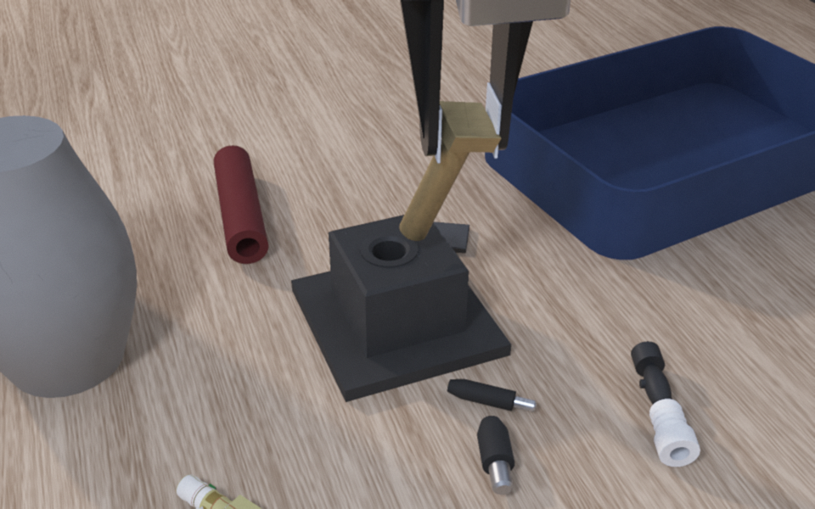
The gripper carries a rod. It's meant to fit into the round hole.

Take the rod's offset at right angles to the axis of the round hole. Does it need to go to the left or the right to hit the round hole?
left
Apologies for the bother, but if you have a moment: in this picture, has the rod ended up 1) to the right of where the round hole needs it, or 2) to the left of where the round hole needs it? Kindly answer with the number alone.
1
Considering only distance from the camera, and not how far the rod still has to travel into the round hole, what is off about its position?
It is too close to the camera
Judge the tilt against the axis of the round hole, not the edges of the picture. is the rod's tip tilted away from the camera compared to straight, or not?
yes
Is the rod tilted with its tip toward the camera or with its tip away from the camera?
It's tilted 10° with its tip away from the camera.
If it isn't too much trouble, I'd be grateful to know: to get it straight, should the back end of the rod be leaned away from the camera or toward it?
Away
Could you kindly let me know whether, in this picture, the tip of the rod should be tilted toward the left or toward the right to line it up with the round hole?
The tip should be tilted toward the right.
